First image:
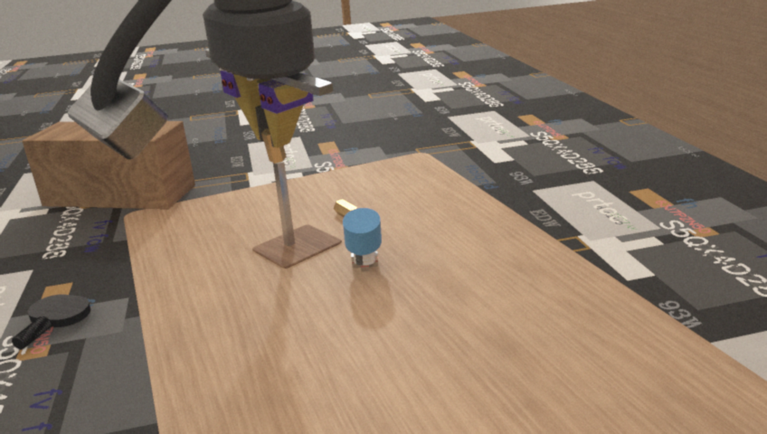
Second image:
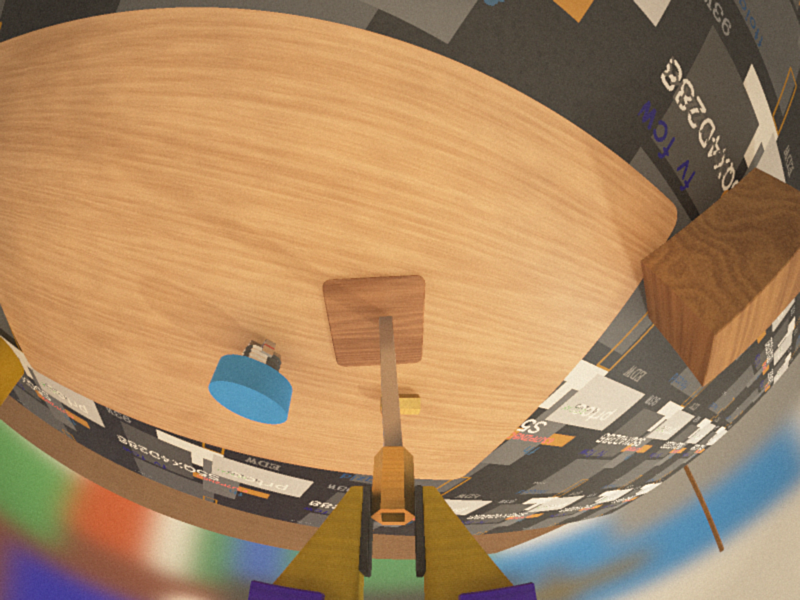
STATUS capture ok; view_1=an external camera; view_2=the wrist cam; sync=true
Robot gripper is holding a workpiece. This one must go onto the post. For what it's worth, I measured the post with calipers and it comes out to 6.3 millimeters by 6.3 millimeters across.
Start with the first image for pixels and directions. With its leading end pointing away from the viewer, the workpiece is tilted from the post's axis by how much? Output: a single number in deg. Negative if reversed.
+9

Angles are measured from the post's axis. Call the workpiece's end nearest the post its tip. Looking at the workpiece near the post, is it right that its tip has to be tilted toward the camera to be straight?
Yes

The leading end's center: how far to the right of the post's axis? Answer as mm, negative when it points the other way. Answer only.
-0.1

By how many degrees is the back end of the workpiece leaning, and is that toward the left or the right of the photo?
7°, toward the left.

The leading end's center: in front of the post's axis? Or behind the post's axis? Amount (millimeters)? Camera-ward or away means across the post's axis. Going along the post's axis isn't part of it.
In front, 0.1 mm
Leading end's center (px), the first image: [278, 159]
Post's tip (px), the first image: [278, 161]
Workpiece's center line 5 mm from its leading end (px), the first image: [276, 153]
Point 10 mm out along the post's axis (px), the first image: [276, 148]
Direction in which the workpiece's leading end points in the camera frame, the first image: [0.15, 0.81, 0.57]
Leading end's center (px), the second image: [393, 455]
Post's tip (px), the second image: [393, 450]
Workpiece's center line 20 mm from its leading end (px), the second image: [393, 508]
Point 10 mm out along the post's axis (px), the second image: [395, 477]
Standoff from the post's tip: 2.2 mm
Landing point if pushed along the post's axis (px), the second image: [393, 450]
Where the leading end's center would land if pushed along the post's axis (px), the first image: [278, 161]
